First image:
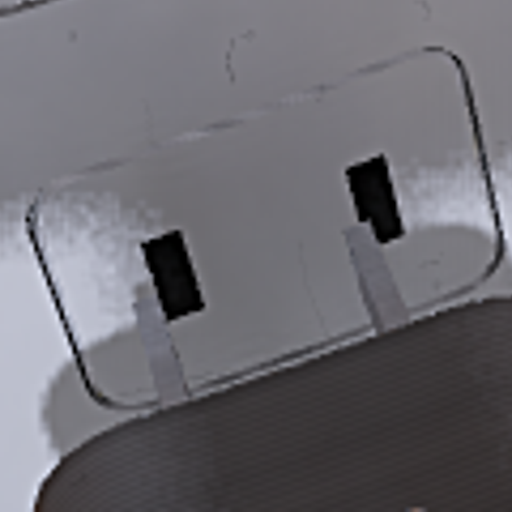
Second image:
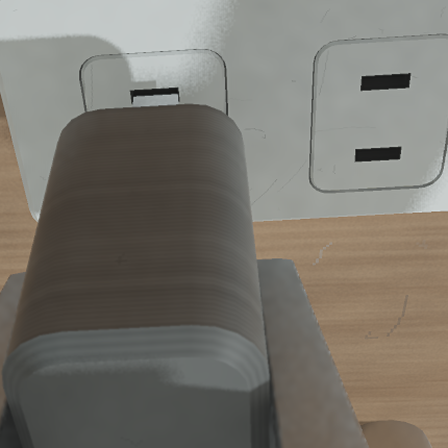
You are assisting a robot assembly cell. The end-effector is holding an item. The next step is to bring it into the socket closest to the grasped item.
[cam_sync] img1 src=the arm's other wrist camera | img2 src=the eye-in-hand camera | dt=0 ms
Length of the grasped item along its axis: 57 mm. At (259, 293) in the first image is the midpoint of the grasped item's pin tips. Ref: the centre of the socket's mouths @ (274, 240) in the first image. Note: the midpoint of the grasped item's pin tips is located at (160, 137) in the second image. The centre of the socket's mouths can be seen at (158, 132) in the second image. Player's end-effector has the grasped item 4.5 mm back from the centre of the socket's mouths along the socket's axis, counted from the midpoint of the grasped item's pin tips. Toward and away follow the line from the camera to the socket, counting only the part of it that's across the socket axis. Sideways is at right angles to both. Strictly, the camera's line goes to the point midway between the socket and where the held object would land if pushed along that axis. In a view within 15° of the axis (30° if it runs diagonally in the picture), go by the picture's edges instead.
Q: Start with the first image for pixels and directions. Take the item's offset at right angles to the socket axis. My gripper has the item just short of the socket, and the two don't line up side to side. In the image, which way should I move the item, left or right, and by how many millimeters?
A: Right, 1.9 mm
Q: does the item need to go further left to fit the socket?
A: no
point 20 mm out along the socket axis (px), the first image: (364, 465)
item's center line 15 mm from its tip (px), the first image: (321, 468)
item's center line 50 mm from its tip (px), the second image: (147, 399)
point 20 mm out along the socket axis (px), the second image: (155, 210)
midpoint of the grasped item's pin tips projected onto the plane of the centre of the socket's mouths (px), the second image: (160, 121)
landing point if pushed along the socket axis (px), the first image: (241, 246)
